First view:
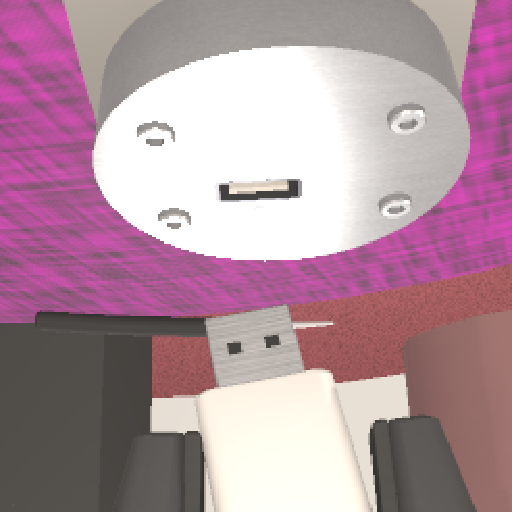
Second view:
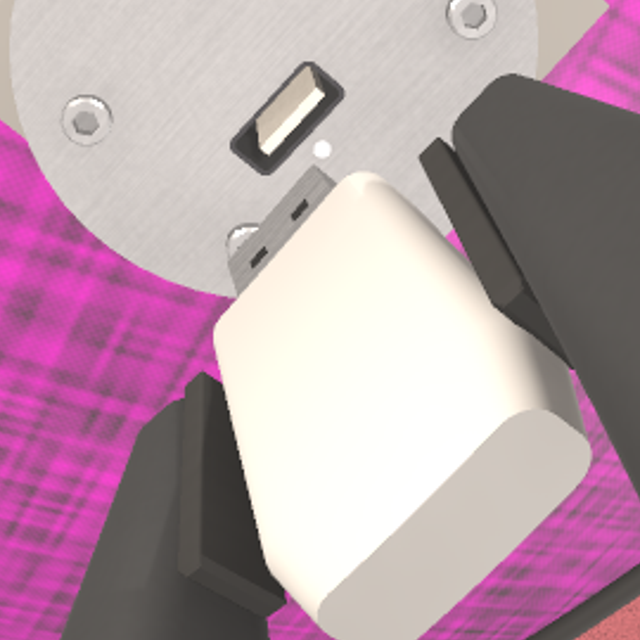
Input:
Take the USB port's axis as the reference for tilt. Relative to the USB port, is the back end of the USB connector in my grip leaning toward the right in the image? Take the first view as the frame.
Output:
Yes
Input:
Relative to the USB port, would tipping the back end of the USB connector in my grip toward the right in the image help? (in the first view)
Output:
No
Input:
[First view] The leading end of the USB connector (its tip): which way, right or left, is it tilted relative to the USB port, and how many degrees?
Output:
Left, 9.4°
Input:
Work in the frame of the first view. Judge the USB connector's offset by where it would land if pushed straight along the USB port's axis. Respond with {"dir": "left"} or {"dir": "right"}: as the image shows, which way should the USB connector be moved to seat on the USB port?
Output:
{"dir": "right"}
